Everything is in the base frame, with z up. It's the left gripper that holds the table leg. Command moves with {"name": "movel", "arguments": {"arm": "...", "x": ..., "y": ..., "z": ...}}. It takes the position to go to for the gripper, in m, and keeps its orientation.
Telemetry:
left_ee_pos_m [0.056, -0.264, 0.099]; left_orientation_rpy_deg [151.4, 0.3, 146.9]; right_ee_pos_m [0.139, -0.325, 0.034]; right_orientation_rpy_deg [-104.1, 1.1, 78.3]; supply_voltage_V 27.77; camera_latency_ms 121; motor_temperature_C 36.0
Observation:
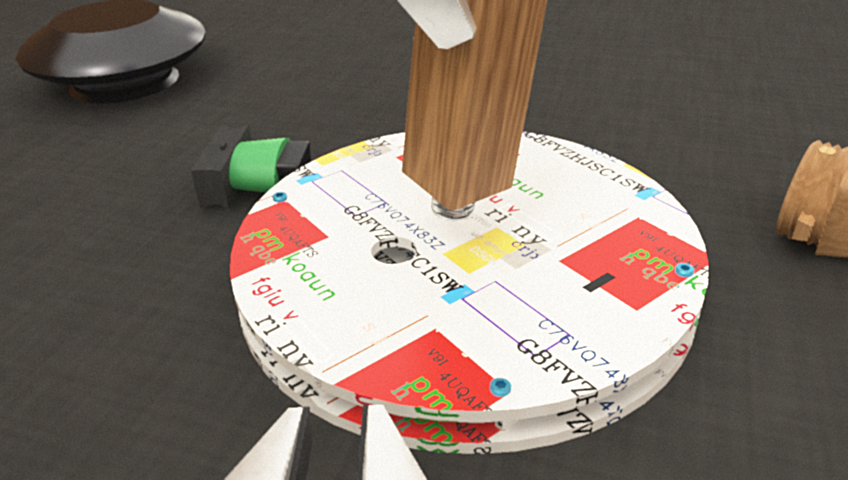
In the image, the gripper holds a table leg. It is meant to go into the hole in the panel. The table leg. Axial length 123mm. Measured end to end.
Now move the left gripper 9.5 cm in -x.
{"name": "movel", "arguments": {"arm": "left", "x": -0.039, "y": -0.264, "z": 0.099}}
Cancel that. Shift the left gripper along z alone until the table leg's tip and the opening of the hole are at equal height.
{"name": "movel", "arguments": {"arm": "left", "x": 0.056, "y": -0.264, "z": 0.087}}
